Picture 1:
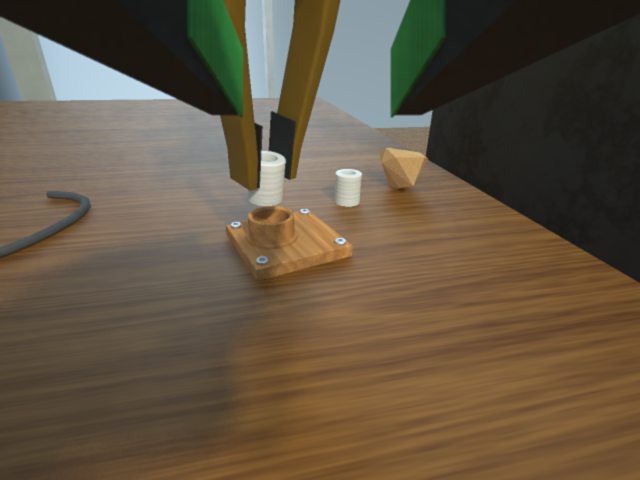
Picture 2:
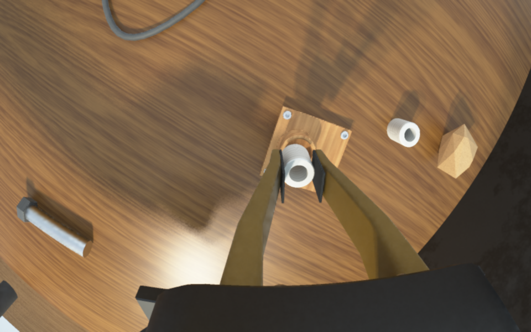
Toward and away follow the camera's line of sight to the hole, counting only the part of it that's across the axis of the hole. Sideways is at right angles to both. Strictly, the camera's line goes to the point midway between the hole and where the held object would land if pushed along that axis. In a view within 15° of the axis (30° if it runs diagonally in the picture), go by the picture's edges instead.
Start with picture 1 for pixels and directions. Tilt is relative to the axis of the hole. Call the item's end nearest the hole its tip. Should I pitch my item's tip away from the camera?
No.

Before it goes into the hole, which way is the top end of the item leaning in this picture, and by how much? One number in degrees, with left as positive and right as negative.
-5°

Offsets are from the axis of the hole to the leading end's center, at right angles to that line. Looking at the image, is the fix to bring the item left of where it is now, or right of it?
The fix is to bring it right.

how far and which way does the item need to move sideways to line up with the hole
3 mm right

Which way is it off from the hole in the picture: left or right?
Left

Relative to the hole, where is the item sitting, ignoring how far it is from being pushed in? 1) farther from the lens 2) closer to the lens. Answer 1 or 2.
2

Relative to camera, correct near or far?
Far

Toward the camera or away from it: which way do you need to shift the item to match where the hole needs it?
Away
